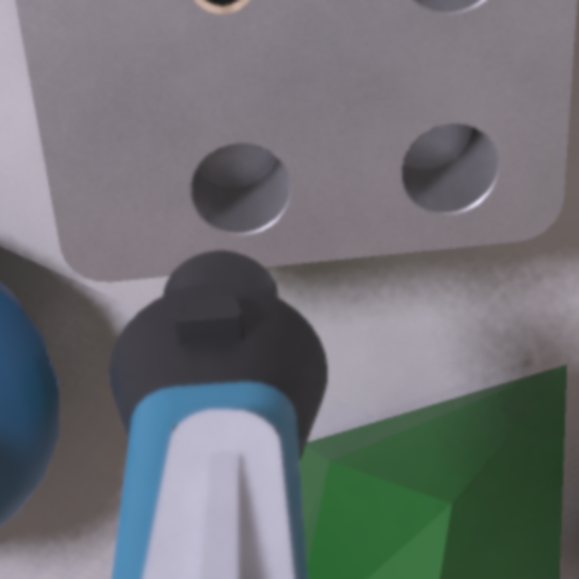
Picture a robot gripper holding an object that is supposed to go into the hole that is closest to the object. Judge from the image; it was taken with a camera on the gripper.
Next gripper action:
Tilt the object's tail end 3° right, pivoting on its tip. Shift the object 5.6 mm right and 3.2 mm to the far side. Then guide it straight in.
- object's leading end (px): (221, 298)
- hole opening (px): (240, 190)
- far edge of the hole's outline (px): (245, 233)
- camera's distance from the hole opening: 22.4 cm
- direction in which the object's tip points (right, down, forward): [-0.04, -0.49, 0.87]
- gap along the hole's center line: 45.5 mm
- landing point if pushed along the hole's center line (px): (210, 178)
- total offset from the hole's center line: 6.5 mm
